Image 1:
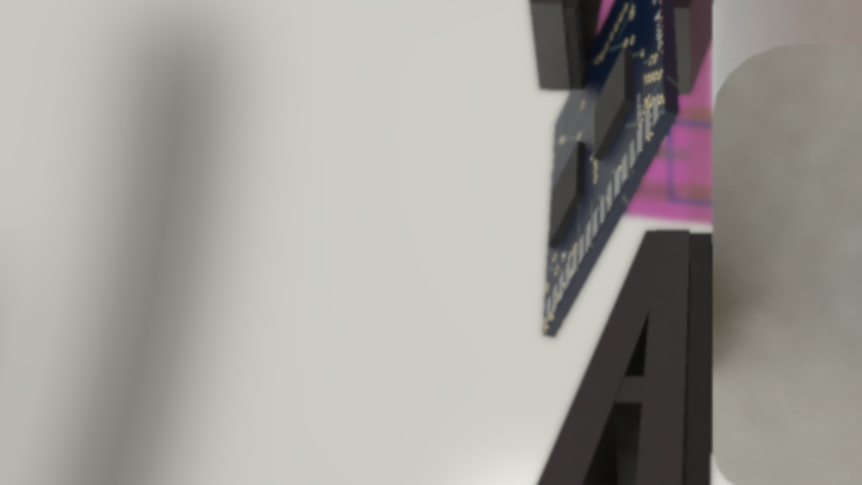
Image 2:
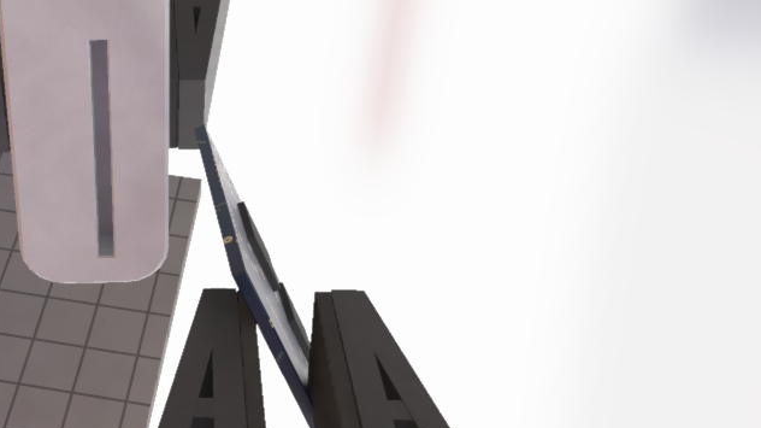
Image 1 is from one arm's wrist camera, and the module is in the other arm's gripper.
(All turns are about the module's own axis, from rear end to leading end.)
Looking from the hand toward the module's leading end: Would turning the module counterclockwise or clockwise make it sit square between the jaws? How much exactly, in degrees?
24.4 degrees clockwise
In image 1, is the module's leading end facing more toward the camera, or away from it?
toward
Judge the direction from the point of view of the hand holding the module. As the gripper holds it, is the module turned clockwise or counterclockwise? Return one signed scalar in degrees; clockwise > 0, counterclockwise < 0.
-24.4
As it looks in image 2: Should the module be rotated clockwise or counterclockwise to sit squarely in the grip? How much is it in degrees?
24.4 degrees clockwise
